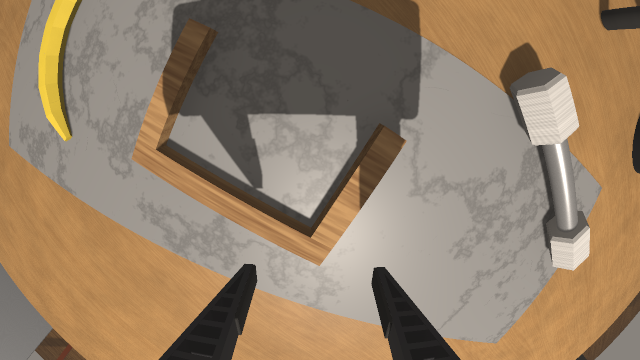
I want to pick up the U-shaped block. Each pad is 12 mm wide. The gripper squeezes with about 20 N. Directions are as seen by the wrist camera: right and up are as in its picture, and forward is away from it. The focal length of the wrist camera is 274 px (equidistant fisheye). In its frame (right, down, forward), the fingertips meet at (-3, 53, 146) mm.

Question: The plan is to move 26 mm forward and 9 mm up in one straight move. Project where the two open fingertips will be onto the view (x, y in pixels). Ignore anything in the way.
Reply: (264, 247) and (365, 249)

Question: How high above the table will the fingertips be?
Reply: 35 mm

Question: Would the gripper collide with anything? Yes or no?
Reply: No

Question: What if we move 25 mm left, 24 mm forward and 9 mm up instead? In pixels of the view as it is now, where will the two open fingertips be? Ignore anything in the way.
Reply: (228, 245) and (327, 250)
